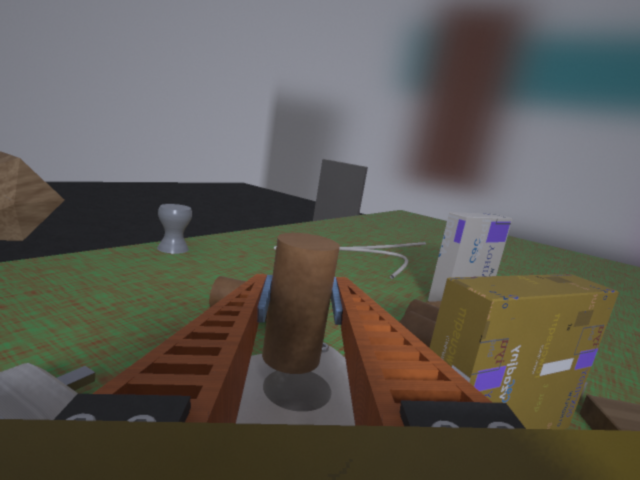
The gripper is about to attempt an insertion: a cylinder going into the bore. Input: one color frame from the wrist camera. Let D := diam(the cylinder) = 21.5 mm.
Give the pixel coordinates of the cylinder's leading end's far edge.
(293, 342)
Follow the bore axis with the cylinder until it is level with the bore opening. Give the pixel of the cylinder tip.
(288, 376)
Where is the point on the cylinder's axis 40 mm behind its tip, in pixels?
(306, 254)
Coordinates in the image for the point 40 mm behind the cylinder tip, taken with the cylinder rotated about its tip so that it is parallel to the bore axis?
(306, 254)
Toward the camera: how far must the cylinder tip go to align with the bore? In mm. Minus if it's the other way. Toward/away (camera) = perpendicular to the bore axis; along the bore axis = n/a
6.3
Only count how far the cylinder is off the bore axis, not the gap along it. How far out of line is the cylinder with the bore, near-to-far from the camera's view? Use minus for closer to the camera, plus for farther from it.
+6.3 mm
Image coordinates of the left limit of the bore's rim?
(263, 382)
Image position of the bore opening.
(297, 388)
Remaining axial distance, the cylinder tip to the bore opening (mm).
8.2 mm
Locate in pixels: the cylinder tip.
(291, 357)
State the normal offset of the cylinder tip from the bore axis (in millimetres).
7.4 mm
